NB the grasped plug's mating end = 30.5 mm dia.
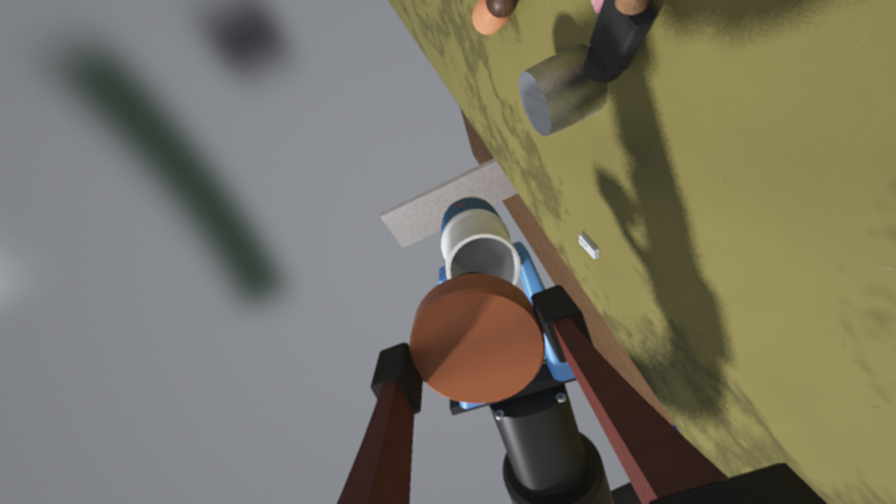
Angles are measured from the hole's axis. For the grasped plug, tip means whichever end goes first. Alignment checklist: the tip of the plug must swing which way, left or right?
left
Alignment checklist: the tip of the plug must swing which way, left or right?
left
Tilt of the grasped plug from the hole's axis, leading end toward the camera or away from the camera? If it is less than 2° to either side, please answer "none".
none
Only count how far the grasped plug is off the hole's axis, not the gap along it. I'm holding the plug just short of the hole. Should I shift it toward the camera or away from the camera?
I should shift it toward the camera.
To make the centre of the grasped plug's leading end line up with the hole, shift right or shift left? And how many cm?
0.8 cm right
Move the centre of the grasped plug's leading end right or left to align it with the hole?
Right
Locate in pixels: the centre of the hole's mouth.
x=483, y=269
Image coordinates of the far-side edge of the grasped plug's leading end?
x=479, y=323
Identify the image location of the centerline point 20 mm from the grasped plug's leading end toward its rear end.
x=475, y=326
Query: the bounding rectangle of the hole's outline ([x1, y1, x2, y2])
[450, 237, 517, 299]
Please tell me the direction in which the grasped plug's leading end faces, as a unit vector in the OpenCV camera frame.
[0.04, -0.33, 0.94]
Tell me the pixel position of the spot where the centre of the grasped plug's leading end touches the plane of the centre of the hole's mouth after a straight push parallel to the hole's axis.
x=468, y=276
